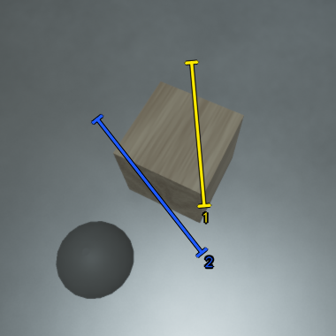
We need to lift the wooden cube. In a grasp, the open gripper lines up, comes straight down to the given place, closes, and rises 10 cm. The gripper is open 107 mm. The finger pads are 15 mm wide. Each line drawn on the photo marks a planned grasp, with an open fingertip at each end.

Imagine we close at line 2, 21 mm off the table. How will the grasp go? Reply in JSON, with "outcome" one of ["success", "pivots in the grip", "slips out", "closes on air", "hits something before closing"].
{"outcome": "success"}
